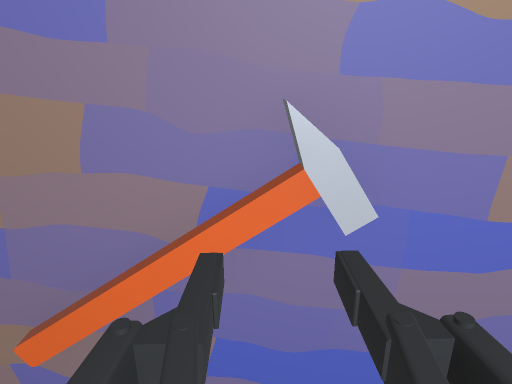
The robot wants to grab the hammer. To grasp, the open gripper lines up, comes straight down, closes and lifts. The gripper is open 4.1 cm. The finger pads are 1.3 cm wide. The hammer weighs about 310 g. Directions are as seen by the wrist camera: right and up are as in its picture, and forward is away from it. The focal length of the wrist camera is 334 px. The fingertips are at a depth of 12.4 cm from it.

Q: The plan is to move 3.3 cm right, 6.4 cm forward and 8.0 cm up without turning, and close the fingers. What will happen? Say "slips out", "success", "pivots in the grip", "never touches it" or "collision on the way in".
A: collision on the way in

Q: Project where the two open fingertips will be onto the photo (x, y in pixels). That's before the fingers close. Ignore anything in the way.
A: (292, 100) and (365, 99)

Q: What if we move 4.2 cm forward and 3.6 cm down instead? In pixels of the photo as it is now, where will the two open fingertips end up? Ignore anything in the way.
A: (232, 320) and (314, 319)

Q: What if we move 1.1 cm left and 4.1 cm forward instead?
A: (208, 249) and (291, 247)

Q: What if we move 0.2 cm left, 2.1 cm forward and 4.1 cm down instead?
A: (223, 351) and (318, 349)

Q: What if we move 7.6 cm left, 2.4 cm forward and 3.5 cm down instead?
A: (55, 336) and (149, 334)
